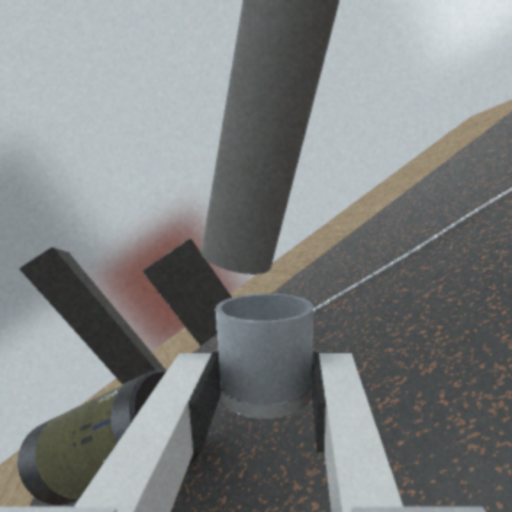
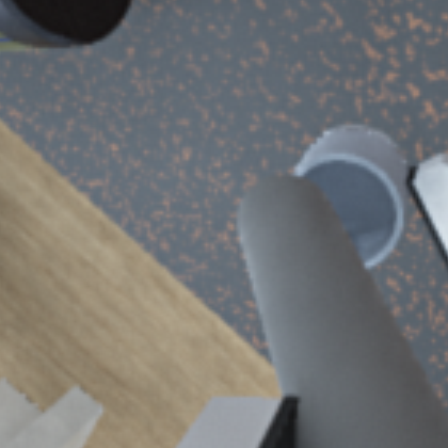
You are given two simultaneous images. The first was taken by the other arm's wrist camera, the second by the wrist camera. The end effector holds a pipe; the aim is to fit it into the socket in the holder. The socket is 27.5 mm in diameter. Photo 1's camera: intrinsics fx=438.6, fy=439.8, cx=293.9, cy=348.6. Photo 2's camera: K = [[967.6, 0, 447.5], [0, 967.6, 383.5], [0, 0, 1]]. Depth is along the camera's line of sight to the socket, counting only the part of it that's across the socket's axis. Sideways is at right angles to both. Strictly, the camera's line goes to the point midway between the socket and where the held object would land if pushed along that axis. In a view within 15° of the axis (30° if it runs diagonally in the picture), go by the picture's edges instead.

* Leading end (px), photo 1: x=236, y=258
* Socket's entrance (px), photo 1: x=264, y=306
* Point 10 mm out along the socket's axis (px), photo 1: x=264, y=275
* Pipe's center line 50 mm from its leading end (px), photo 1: x=274, y=82
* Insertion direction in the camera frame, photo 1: [0.00, 0.92, 0.38]
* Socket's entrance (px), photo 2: x=341, y=214
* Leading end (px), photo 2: x=285, y=221
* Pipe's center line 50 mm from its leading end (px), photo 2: x=318, y=302
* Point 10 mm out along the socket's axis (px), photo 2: x=336, y=227
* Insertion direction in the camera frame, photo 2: [0.03, -0.46, 0.89]
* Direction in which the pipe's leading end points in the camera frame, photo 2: [-0.27, -0.46, 0.85]
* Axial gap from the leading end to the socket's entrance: 14 mm
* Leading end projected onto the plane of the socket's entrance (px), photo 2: x=295, y=203
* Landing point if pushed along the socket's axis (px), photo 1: x=238, y=299
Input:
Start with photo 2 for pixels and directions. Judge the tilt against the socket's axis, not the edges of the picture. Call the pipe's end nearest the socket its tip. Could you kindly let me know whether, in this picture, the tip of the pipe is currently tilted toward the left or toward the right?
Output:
The tip is tilted toward the left.
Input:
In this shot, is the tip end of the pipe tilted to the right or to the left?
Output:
It's tilted to the left.
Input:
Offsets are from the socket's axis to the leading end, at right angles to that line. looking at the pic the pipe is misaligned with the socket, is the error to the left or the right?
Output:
to the left
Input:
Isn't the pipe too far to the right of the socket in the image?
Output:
No
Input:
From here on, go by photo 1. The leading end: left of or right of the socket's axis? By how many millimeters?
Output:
Left, 8 mm
